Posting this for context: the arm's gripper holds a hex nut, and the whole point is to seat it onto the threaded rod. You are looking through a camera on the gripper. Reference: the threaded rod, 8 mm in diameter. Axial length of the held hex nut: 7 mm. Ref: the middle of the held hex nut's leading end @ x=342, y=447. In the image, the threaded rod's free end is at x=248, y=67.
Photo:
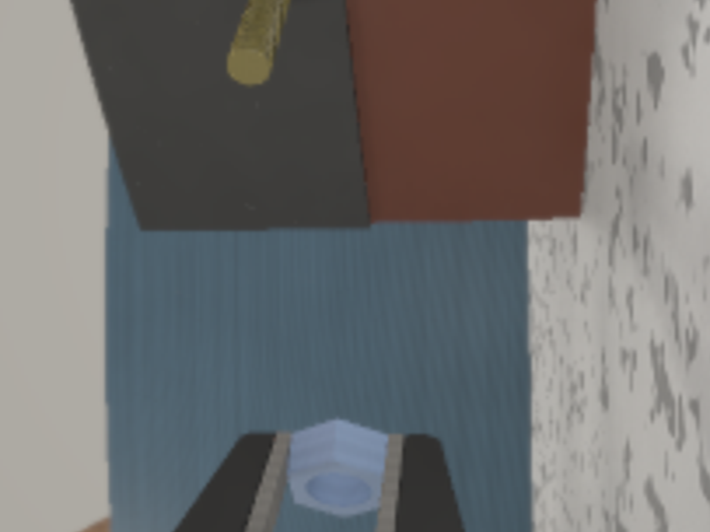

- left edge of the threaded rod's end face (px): x=226, y=63
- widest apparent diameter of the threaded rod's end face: 44 px
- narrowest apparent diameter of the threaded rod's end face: 36 px
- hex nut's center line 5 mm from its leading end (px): x=340, y=478
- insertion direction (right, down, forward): [0.01, -0.64, 0.76]
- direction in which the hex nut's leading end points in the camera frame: [0.01, -0.64, 0.76]
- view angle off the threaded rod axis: 35°
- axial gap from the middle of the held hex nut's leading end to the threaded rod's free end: 63.9 mm
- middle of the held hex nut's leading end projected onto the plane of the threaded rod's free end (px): x=372, y=152
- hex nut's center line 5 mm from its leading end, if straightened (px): x=340, y=478
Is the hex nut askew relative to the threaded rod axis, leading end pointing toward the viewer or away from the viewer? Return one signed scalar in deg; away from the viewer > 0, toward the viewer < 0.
0
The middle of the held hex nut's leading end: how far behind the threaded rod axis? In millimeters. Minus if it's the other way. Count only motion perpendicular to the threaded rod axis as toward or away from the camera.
13.1
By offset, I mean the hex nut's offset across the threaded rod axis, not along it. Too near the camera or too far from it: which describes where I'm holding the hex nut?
Too far from it.
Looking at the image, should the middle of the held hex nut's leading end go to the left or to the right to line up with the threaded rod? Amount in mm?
left, 24.8 mm
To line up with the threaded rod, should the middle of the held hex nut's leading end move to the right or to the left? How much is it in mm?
left, 24.8 mm
